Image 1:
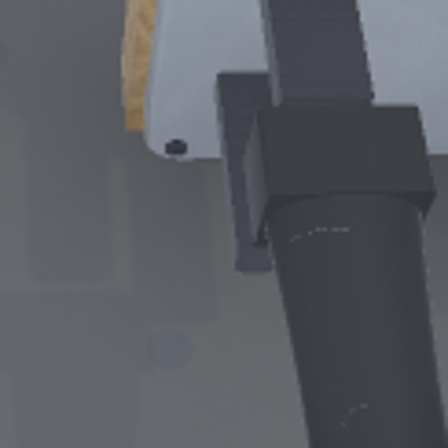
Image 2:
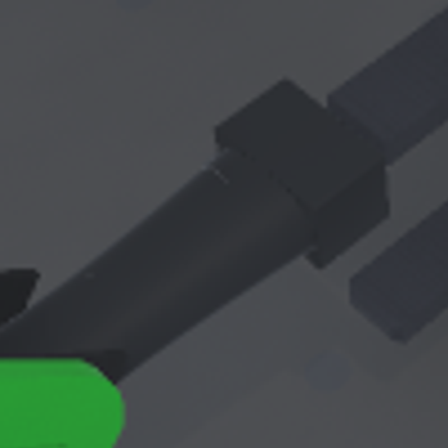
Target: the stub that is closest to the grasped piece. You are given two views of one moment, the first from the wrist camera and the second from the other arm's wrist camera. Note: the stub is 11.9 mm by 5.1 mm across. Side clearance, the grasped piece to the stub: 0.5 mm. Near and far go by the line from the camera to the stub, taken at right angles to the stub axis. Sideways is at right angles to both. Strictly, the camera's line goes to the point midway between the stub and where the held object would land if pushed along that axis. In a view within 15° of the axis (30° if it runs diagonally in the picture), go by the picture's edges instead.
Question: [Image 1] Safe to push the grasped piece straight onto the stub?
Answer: Yes. It's lined up and straight, so guide it straight on.
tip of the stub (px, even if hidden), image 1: (325,116)
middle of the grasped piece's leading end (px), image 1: (329,132)
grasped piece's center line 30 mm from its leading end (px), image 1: (365,358)
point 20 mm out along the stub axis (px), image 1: (348,259)
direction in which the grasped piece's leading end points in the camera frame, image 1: [-0.08, -0.83, 0.55]
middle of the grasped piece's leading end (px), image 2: (338,146)
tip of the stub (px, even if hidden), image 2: (350,135)
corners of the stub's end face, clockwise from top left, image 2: (326,111), (373,148), (374,160), (328,123)
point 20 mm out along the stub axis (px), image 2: (237,221)
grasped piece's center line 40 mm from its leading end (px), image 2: (98,326)
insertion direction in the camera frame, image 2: [0.70, -0.52, 0.49]
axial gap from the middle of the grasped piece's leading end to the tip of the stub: 2.4 mm
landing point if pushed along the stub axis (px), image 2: (351,136)
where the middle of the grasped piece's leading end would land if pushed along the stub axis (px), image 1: (326,116)
